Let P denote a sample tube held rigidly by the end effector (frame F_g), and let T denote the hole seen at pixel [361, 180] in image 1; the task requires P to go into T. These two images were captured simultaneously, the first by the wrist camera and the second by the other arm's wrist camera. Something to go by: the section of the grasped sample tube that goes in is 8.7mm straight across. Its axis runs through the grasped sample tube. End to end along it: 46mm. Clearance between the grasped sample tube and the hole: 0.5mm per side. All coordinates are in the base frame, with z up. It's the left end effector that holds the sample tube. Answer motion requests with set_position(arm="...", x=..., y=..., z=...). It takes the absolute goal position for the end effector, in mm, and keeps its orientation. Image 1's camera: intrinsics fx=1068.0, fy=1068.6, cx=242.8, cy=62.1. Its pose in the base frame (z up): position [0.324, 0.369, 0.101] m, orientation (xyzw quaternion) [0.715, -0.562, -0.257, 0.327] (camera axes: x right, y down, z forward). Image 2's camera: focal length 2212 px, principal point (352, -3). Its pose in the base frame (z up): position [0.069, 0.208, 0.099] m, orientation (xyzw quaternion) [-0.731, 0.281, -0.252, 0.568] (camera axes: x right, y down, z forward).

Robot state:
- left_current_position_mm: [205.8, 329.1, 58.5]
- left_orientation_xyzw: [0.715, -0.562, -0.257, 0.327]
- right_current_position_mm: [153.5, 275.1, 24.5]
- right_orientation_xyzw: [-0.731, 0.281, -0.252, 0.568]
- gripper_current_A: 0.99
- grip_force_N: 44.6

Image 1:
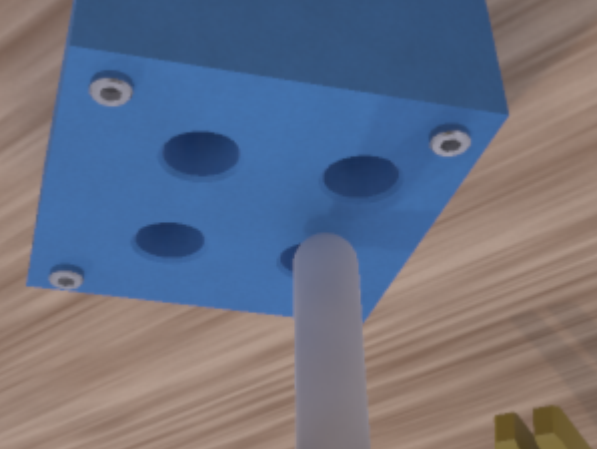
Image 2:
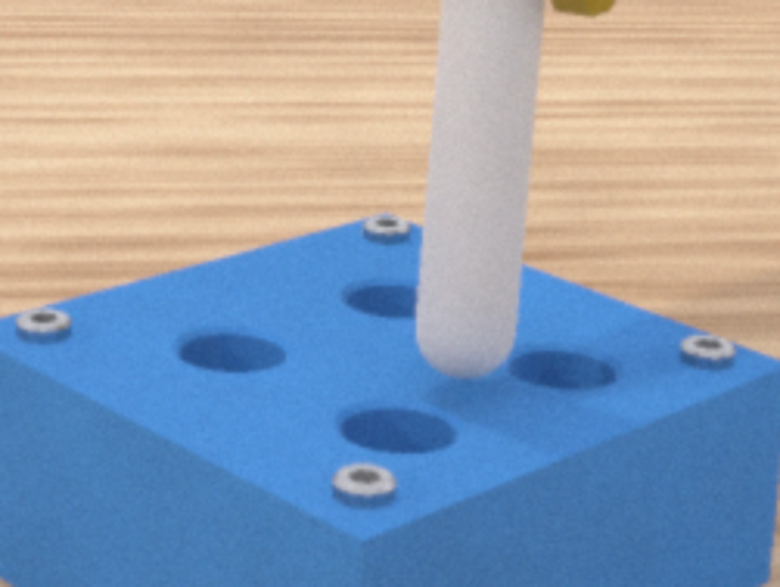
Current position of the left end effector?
[205.8, 329.1, 58.5]
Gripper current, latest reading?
0.99 A
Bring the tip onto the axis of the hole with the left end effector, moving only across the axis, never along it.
set_position(arm="left", x=218.0, y=327.8, z=58.5)
